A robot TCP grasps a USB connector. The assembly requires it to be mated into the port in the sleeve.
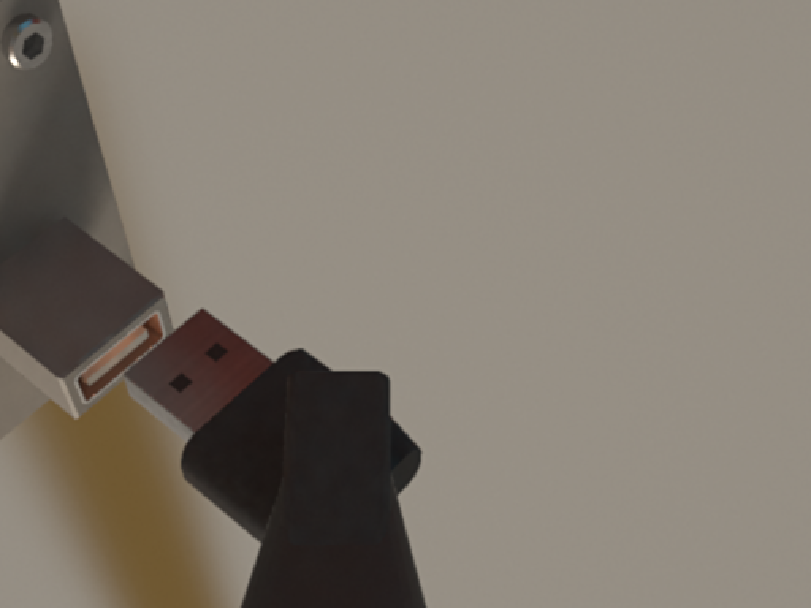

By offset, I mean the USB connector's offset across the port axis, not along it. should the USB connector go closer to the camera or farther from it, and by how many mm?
farther from the camera, 7.4 mm
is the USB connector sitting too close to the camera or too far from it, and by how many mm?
too close to the camera, 7.4 mm
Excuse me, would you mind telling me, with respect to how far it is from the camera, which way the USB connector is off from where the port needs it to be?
Too near the camera
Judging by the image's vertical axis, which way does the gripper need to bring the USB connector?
Down
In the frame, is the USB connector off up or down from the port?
up
